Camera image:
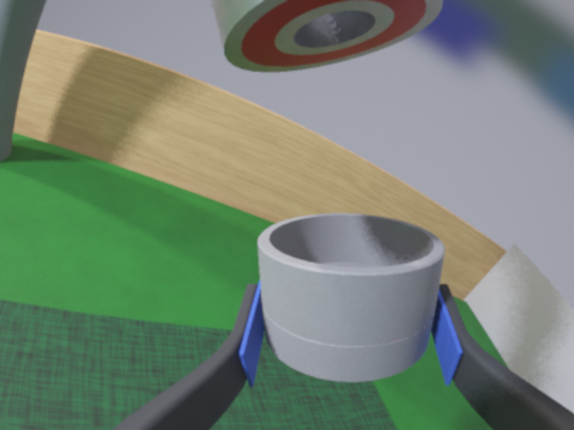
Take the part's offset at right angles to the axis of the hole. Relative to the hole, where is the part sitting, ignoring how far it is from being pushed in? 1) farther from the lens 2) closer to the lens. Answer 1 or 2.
2

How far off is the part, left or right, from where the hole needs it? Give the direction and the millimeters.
4.3 mm left

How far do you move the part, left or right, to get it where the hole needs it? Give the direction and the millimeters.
4.3 mm right

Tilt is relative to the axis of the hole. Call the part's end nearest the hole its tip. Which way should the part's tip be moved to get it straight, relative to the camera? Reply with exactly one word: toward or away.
away

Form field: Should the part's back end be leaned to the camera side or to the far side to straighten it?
The back end should be leaned 7° to the camera side.

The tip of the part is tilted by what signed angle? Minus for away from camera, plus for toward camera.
+7°

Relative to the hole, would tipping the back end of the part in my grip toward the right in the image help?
Yes

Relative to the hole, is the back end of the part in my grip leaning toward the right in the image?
No
